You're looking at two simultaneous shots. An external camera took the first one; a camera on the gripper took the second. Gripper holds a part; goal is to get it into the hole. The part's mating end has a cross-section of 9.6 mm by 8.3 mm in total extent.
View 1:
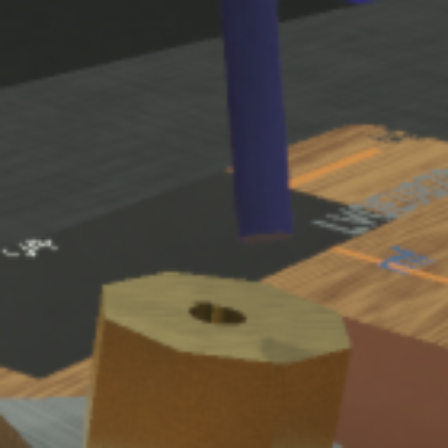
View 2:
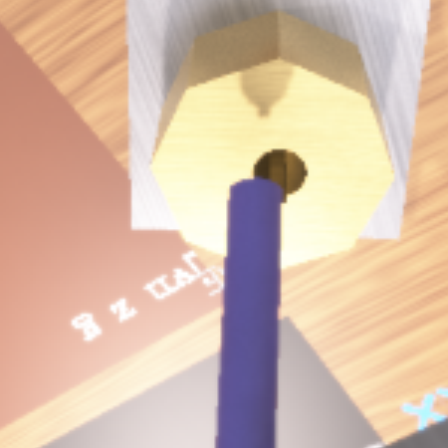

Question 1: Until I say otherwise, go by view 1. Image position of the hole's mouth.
[217, 315]
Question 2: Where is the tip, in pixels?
[265, 237]
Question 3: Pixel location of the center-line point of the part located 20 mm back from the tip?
[255, 104]
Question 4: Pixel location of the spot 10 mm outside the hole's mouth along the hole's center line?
[227, 252]
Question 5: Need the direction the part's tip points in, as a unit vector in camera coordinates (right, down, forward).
[0.06, 1.00, -0.06]
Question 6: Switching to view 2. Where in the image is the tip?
[255, 192]
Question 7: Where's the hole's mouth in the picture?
[279, 173]
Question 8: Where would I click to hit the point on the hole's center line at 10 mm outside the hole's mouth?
[280, 202]
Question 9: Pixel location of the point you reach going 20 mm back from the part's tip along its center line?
[250, 309]
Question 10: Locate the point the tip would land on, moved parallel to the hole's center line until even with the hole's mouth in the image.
[256, 153]
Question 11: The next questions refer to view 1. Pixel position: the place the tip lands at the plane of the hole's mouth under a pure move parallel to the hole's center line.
[250, 322]
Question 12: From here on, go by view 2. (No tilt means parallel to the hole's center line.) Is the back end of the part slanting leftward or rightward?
It slants leftward.
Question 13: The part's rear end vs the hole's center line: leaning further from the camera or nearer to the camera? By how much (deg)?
28.6 deg further
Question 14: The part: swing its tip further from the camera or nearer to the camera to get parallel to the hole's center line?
Further
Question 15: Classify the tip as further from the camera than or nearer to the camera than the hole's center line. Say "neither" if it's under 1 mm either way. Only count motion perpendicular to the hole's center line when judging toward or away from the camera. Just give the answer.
Nearer
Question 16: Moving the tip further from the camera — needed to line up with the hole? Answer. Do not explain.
Yes
